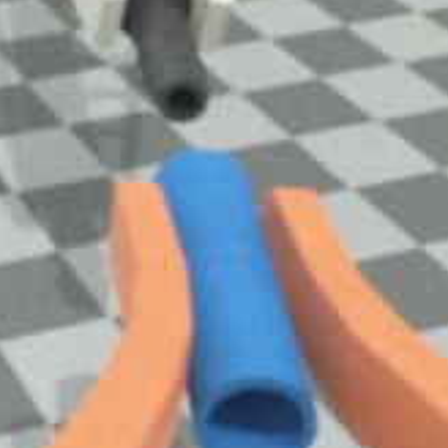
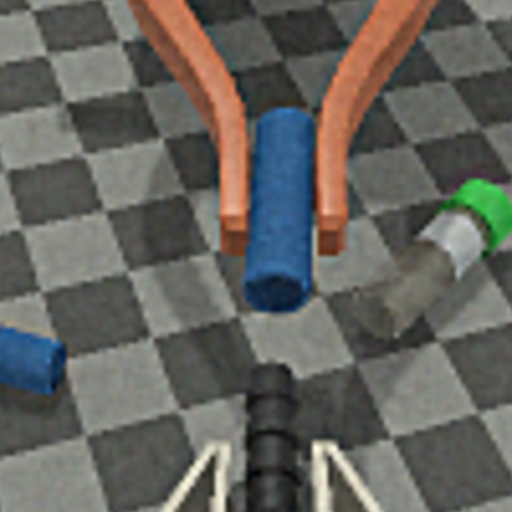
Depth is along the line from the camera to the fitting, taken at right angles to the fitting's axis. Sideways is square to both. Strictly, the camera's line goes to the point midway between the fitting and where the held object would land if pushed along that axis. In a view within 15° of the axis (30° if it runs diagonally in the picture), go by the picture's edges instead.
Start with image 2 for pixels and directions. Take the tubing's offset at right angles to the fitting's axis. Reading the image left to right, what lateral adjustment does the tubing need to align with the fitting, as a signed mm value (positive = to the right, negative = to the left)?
-0.8 mm

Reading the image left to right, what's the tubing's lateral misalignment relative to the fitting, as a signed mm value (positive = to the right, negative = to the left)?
+0.8 mm

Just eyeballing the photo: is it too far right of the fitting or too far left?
It's too far right.

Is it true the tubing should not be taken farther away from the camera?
Yes

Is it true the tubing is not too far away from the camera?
No

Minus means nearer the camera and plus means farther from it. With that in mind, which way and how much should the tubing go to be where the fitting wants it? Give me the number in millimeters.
-1.5 mm

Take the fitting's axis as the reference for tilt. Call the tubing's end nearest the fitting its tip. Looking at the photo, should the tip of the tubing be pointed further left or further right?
It should be pointed further right.

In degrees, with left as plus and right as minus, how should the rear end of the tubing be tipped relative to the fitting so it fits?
+3°
